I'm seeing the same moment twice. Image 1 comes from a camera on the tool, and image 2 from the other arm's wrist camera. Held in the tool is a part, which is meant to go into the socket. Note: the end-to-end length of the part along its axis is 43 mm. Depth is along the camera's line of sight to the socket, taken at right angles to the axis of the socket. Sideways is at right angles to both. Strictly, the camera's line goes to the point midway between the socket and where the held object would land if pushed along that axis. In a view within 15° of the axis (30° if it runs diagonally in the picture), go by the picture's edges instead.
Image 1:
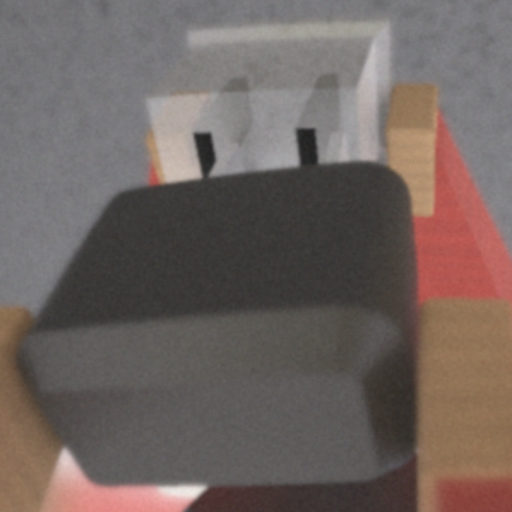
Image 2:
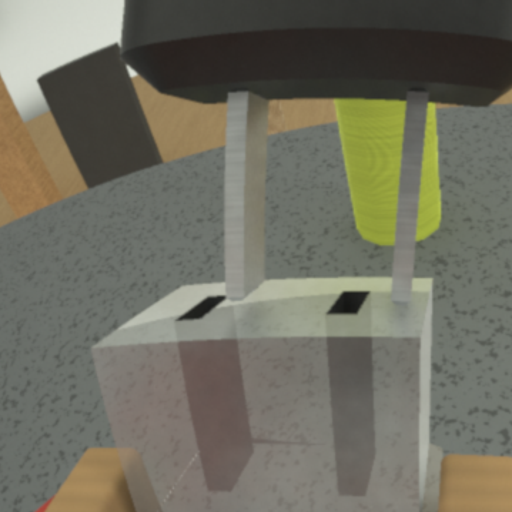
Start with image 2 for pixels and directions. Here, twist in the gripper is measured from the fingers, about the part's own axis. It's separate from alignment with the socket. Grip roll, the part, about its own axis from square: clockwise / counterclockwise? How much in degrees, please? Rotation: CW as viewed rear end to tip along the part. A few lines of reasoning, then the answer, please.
Across its tip, its midline runs from [237, 293] to [410, 298]
Square in the fingers, that would run from [239, 292] to [410, 299]
So it's rolled about 5° counterclockwise
Answer: 5° counterclockwise
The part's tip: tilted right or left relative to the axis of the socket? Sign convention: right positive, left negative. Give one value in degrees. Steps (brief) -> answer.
Tip at [322, 294]
20 mm back along its center line: [336, 48]
If it were straight, that would be at [317, 46]
The difference has a component of 19.5 px right
At about 13.68 px/mm, that's 19.5 / 13.68 = 1.4 mm
Its rear end leans asin(1.4 / 20) = 4° that way, so its tip points left
Answer: -4
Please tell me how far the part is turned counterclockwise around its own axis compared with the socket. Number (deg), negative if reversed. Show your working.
Across its tip, its midline runs from [237, 293] to [410, 298]
Matched to the socket, that would run from [239, 292] to [410, 299]
So it's rolled about 4° counterclockwise
Answer: 4
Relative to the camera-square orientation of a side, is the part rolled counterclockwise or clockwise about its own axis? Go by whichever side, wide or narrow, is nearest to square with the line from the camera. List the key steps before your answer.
Across its tip, its midline runs from [237, 293] to [410, 298]
Square to the camera, that would run from [234, 296] to [410, 295]
So it's rolled about 8° clockwise
Answer: clockwise
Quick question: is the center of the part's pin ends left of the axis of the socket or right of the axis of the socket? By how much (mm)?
4.0 mm right
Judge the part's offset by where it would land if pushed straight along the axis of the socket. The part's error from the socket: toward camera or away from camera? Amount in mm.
Toward camera, 1.3 mm.
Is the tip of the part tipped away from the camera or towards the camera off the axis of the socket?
towards
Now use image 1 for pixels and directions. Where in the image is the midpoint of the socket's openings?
[256, 156]
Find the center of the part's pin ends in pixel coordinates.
[289, 159]
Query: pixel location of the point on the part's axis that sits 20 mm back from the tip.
[257, 254]
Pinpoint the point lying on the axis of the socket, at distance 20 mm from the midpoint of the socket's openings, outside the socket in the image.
[208, 258]
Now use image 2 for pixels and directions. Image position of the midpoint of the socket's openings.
[274, 303]
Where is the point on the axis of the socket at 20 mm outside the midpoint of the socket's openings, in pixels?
[263, 60]
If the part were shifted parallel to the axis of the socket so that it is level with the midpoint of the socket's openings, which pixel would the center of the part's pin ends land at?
[322, 302]
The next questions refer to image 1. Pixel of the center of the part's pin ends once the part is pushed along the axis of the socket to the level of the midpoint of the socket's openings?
[290, 156]
